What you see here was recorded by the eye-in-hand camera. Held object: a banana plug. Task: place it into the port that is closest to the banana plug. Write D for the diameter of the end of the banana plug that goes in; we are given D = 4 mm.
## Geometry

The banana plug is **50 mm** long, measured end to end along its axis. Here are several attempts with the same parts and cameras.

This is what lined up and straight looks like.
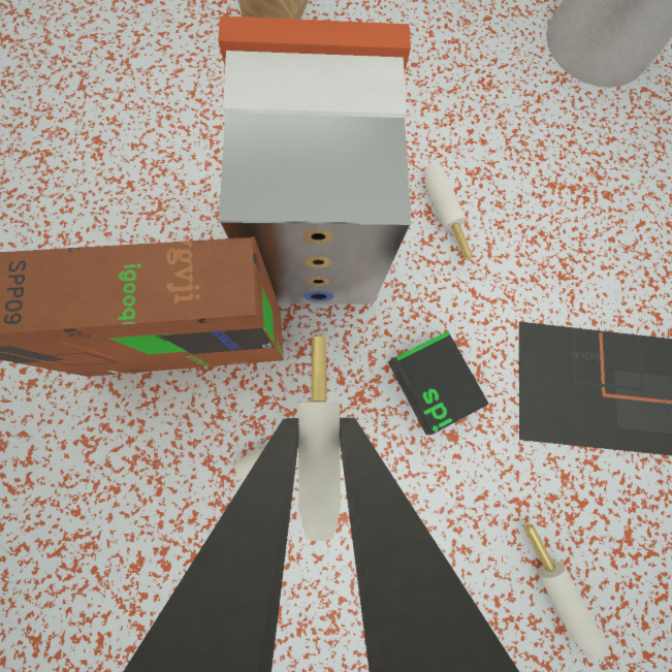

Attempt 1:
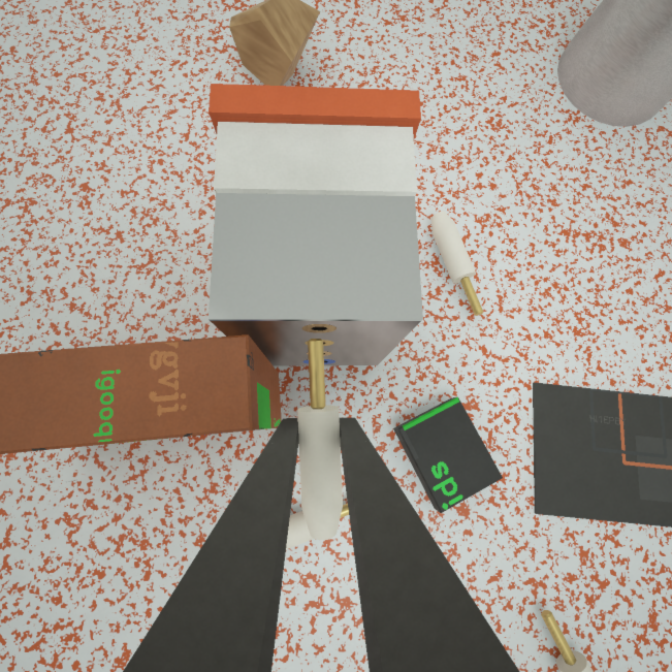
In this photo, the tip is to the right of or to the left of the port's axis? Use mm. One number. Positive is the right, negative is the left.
-1
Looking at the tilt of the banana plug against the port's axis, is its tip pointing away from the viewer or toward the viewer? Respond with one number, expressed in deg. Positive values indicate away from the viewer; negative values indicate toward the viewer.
-12
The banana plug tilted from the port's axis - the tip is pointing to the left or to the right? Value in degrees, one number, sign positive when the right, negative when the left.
-2
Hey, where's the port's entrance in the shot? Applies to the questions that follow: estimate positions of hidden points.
(319, 328)
